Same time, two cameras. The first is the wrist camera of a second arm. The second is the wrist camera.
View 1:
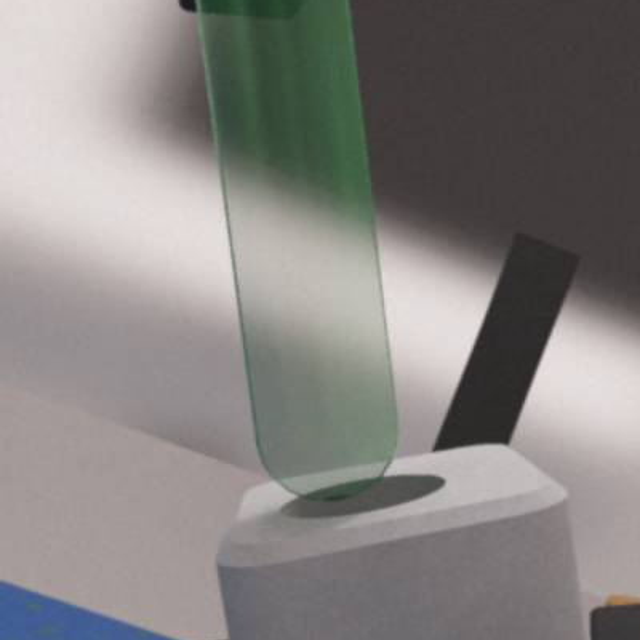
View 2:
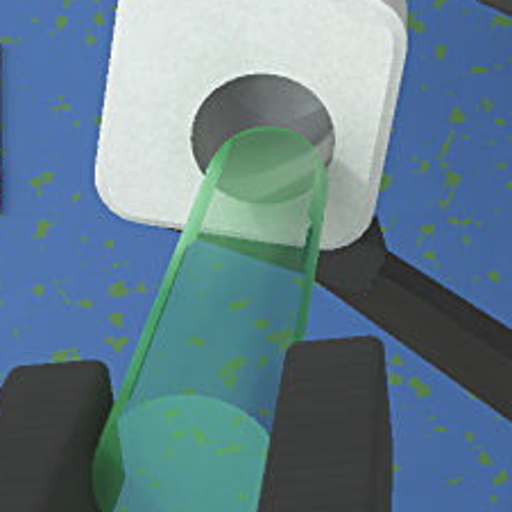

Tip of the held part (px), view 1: (337, 498)
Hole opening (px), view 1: (364, 494)
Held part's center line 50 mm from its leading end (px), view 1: (289, 118)
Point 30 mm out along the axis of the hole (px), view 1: (331, 275)
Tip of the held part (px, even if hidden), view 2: (272, 164)
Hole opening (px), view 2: (263, 139)
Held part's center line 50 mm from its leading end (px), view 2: (228, 324)
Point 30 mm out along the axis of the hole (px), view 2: (241, 227)
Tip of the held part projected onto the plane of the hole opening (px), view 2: (273, 163)
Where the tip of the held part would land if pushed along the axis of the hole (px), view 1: (337, 502)
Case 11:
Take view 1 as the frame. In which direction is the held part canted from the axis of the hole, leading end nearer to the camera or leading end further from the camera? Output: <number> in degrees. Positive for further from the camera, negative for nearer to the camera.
-1
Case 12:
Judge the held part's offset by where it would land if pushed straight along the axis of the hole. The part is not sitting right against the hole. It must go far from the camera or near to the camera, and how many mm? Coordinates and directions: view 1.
Far from the camera, by 2.1 mm.
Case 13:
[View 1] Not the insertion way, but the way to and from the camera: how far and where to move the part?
2.1 mm farther from the camera
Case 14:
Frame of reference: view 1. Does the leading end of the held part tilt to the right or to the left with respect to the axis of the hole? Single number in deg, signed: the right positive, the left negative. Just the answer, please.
-1
